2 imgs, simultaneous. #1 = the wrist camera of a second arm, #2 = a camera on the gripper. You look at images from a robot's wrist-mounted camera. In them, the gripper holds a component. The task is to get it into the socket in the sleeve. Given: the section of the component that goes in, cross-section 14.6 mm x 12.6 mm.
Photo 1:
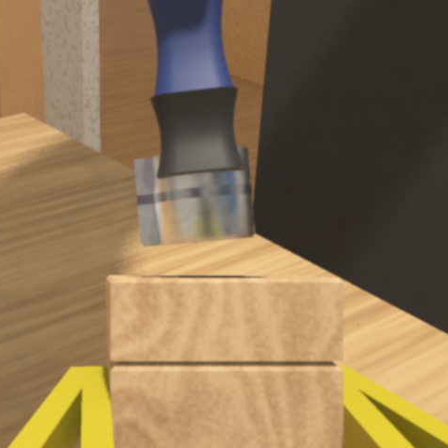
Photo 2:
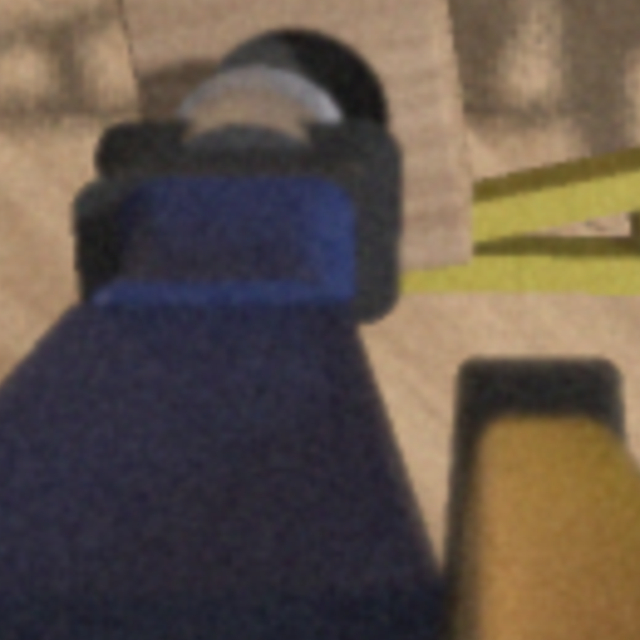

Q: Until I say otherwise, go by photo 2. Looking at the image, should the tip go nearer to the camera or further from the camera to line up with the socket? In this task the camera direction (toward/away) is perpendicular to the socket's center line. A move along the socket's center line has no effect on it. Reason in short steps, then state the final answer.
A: Photo 2: tip at [260, 147], socket at [295, 119]
Photo 1: tip at [206, 241], socket at [211, 276]
Let g be the gap along the axis, d the offset away from photo 2's camera, and s the offset to the right in photo 2
s ≈ -1.8 mm
In photo 2 it looks 2.6 mm out along the axis: 0.3 g + 0.95 d + 0.02 s = 2.6
In photo 1 it looks 4.6 mm out along the axis: 1.0 g + 0.01 d - 0.02 s = 4.6
Solving: g = 4.6 mm, d = 1.3 mm
Answer: nearer
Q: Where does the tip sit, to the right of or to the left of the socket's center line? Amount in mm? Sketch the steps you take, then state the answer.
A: Tip at [260, 147], socket at [295, 119]
Gap along the axis ≈ 4.5 mm
Pushed straight in, it lands at [266, 128]
Its miss has a component of 25.0 px to the left
Scale that way ≈ 13.76 px/mm
Offset = 25.0 / 13.76 = 1.8 mm
Answer: 1.8 mm left
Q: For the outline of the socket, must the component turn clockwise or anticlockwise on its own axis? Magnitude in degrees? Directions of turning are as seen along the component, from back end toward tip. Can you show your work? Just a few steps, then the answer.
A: Across its tip, its midline runs from [176, 147] to [343, 147]
Matched to the socket, that would run from [178, 158] to [342, 135]
So it's rolled about 8° clockwise
Answer: 8° anticlockwise
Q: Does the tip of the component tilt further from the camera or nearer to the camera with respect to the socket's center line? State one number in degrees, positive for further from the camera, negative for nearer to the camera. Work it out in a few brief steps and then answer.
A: Tip at [260, 147]
50 mm back along its center line: [179, 529]
If it were straight, that would be at [158, 455]
The difference has a component of 67.2 px further from the camera
At about 18.58 px/mm, that's 67.2 / 18.58 = 3.6 mm
Its back end leans asin(3.6 / 50) = 4° that way, so its tip points nearer to the camera
Answer: -4
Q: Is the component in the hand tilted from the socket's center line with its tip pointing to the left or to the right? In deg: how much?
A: 2° left
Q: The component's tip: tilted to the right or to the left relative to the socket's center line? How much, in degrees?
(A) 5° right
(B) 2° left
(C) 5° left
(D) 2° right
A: B
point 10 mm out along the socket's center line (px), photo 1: [211, 198]
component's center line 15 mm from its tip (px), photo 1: [196, 125]
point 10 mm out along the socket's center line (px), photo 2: [283, 160]
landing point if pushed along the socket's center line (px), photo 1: [206, 276]
